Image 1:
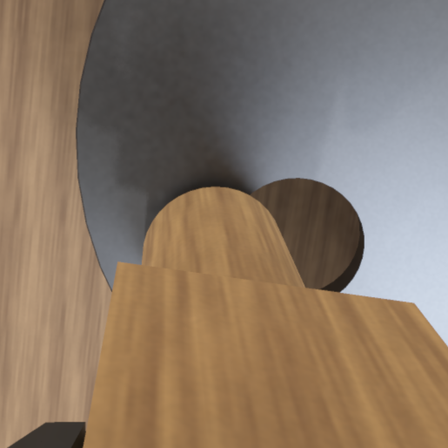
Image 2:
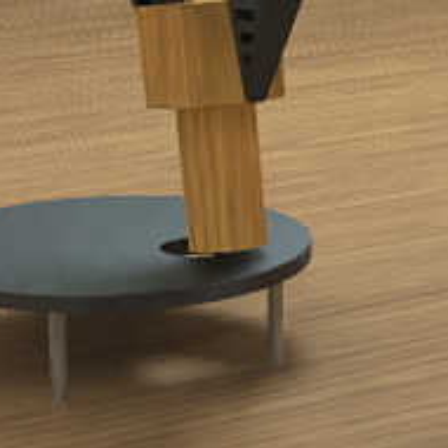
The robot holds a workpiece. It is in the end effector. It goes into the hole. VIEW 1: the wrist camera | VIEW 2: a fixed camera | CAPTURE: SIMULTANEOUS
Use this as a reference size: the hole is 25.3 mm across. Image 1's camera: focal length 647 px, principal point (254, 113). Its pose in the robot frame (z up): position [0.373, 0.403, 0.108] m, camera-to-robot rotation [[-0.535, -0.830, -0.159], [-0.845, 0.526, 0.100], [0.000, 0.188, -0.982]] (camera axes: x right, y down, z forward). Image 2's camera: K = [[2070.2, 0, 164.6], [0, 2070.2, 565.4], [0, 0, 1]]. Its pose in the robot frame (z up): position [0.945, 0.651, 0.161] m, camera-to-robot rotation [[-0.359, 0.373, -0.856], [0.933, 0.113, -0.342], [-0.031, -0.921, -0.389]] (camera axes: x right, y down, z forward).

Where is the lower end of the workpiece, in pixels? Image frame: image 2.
(228, 246)
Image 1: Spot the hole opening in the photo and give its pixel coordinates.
(295, 244)
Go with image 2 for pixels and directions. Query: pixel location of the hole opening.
(198, 246)
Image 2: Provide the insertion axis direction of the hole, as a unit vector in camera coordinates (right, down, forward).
[0.03, 0.92, 0.39]
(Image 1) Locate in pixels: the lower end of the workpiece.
(213, 254)
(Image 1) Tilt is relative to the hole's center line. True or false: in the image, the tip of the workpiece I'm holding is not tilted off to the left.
False
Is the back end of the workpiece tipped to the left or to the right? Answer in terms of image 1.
right
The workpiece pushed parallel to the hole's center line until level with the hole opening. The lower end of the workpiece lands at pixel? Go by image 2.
(228, 254)
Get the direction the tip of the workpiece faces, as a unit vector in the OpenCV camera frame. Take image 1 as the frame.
[-0.13, -0.19, 0.97]
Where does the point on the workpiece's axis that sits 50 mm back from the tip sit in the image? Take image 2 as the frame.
(213, 85)
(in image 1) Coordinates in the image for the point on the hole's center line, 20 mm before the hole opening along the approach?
(303, 295)
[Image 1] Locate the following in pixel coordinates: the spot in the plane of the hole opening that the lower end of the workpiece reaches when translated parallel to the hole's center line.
(214, 248)
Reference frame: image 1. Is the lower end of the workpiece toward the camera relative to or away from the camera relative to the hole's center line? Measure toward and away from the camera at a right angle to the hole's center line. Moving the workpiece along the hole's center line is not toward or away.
away
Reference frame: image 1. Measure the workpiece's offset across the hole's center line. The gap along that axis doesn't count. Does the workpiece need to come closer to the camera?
Yes.
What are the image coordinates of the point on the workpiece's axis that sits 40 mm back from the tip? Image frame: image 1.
(236, 390)
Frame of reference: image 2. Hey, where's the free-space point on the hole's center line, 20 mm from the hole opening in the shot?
(196, 185)
